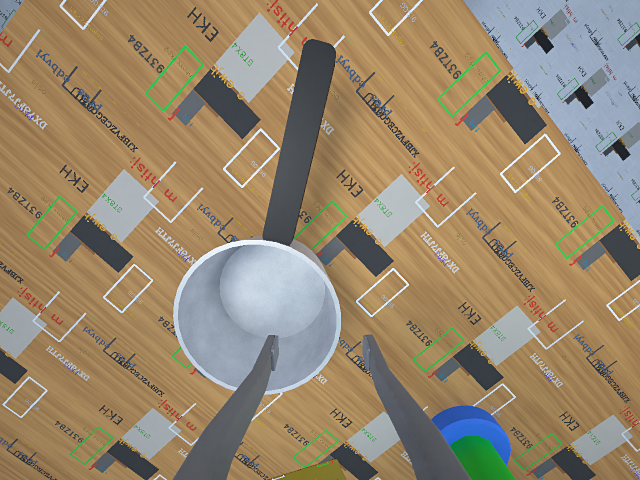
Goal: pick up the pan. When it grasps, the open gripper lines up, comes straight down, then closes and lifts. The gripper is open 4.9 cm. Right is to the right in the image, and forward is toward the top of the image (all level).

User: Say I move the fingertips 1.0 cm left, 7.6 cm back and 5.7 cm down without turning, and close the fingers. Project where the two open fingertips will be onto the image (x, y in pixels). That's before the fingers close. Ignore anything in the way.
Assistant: (280, 386) and (337, 386)

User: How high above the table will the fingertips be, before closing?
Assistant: 5.6 cm

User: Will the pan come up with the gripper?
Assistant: No.
